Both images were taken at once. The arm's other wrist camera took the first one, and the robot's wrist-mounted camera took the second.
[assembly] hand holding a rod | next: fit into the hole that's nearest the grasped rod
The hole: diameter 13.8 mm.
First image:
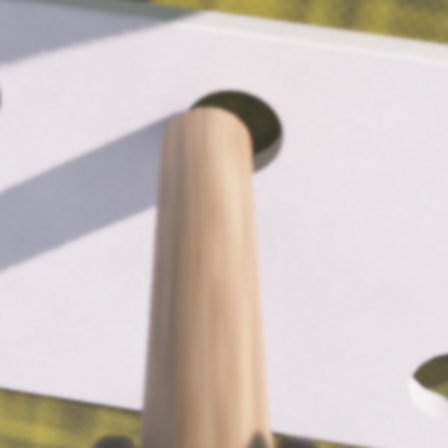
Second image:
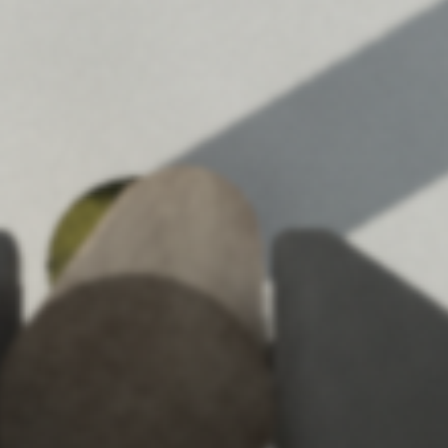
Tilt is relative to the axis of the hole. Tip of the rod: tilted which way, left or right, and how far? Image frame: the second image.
6° to the right

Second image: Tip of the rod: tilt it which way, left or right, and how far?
6° to the left

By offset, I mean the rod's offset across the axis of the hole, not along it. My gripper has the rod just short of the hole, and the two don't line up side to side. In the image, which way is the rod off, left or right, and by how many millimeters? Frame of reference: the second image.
Right, 4 mm

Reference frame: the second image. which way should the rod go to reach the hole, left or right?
left

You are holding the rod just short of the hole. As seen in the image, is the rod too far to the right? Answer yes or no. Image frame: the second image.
Yes

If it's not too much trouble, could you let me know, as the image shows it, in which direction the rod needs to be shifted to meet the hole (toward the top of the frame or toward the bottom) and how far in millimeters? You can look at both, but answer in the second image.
Toward the bottom of the frame, 2 mm
